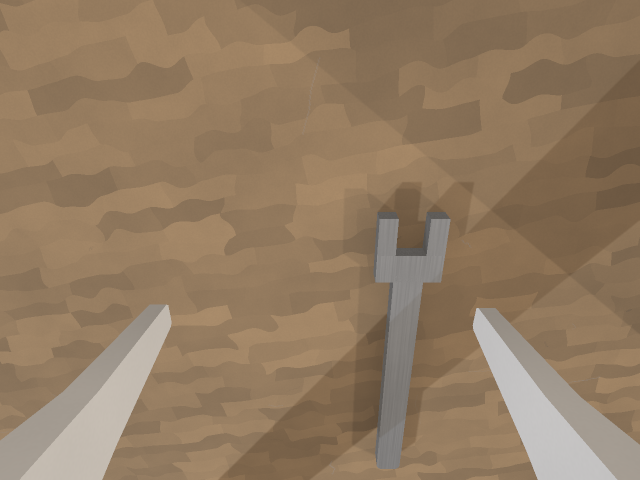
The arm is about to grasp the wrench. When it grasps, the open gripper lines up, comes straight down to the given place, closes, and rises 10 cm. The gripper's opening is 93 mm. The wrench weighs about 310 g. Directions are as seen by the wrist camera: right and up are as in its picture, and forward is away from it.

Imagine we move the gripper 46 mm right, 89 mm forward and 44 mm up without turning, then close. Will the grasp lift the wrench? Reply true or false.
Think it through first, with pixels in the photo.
Open fingertips: (320, 199) and (494, 200)
Their height above the table: 4 mm
Way in: clear.
Between the pads: nothing. They close 4 mm to the side of it.
Answer: false
